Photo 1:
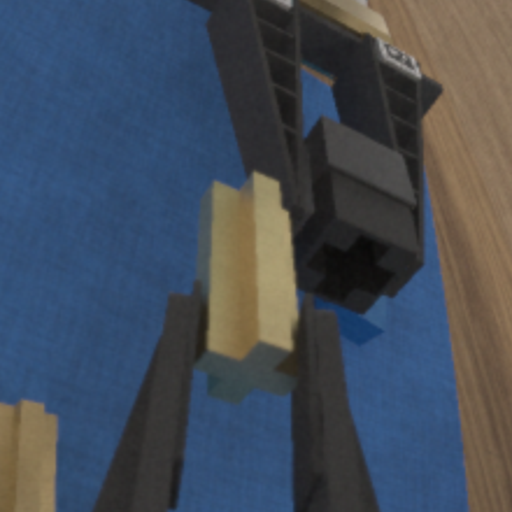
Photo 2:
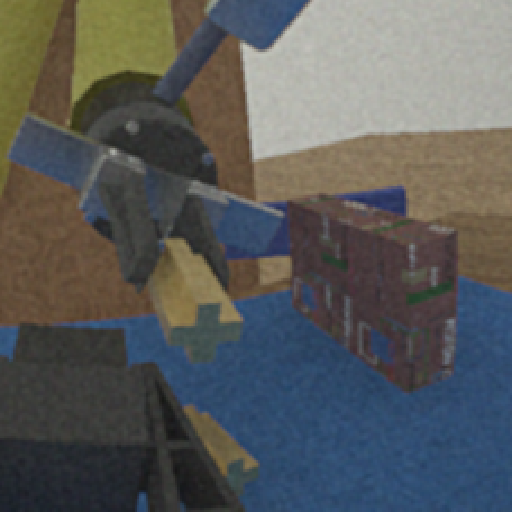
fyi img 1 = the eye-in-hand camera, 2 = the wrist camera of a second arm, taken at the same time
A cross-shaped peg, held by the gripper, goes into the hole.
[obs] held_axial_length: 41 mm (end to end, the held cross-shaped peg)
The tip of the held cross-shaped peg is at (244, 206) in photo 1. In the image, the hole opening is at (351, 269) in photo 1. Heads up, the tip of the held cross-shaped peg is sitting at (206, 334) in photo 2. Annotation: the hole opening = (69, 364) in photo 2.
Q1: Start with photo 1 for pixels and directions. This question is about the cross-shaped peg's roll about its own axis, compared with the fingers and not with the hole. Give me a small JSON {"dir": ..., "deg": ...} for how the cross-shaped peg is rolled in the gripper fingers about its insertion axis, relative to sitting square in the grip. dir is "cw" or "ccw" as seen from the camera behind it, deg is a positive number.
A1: {"dir": "cw", "deg": 21.6}
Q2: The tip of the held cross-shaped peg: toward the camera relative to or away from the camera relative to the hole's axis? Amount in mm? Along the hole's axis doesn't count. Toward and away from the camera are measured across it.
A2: toward, 22.4 mm
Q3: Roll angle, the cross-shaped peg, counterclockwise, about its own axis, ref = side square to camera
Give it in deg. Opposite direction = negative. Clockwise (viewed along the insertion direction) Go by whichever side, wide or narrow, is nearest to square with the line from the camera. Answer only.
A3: -30.4
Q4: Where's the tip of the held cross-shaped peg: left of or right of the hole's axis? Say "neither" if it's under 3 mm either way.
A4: left
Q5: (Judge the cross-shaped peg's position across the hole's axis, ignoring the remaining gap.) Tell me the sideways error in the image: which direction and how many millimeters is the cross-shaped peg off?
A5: Left, 21.2 mm
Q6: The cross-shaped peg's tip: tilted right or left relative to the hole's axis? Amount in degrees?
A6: left, 1.8°
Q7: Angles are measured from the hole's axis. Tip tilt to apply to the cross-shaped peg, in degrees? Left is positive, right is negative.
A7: -1.8°
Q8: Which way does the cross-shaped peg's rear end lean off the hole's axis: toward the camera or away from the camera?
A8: away
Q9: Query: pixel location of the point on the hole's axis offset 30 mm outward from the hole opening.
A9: (364, 376)
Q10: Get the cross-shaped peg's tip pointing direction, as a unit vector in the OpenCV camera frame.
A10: [0.00, -0.58, 0.81]
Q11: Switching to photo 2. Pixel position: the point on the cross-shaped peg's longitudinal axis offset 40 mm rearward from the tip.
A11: (172, 265)
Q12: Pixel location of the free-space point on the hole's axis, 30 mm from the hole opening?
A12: (73, 301)
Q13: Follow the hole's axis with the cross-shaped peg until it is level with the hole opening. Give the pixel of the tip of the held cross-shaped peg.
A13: (209, 342)
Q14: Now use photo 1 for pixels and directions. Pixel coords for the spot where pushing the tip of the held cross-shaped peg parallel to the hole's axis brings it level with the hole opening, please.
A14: (245, 194)
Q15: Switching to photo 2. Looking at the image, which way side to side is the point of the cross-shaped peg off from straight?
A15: Right
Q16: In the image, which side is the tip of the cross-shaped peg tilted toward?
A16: Right
